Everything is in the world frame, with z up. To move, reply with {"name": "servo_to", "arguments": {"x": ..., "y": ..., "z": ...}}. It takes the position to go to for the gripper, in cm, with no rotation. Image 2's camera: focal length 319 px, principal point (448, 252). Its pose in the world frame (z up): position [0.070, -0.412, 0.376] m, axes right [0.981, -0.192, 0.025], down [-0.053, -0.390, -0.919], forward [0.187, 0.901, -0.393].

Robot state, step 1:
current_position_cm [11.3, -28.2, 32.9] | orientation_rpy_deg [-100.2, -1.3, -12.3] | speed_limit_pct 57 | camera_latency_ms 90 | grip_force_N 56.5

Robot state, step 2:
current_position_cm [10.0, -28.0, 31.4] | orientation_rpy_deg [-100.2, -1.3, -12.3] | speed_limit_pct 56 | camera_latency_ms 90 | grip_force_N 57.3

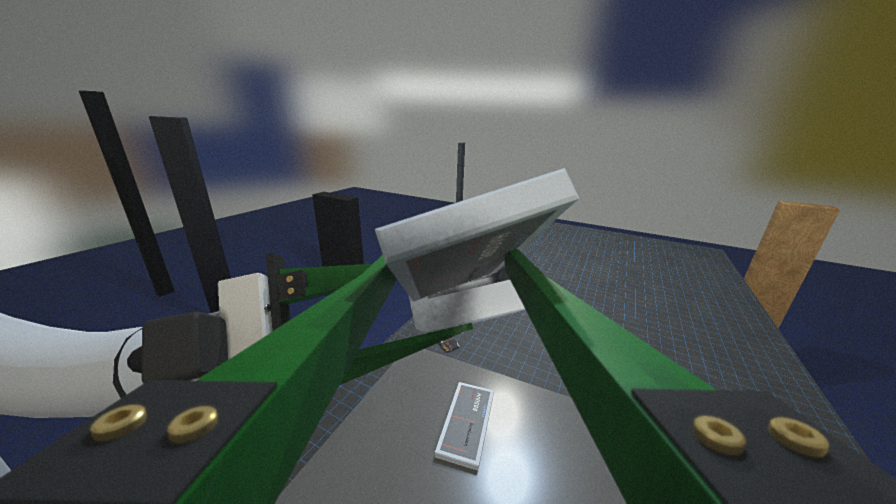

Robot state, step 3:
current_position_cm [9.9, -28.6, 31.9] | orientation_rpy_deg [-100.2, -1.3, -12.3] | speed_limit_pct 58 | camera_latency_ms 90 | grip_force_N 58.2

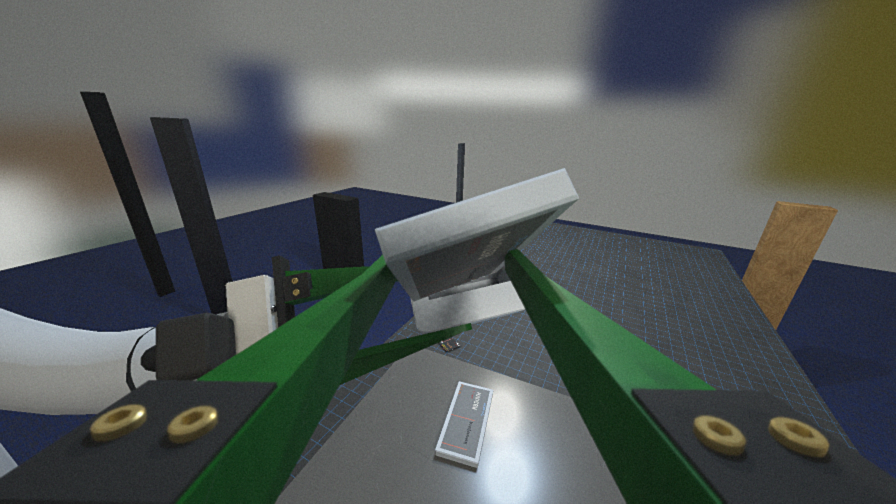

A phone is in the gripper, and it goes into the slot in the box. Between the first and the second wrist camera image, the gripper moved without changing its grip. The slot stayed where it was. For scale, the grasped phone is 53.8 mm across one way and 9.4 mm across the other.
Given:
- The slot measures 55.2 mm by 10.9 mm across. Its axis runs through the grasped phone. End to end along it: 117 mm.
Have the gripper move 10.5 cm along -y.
{"name": "servo_to", "arguments": {"x": 9.9, "y": -39.1, "z": 31.9}}

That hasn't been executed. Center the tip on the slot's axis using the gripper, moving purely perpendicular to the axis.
{"name": "servo_to", "arguments": {"x": 10.9, "y": -28.8, "z": 32.0}}

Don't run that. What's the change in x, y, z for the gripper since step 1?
[-1.4, -0.4, -1.0]
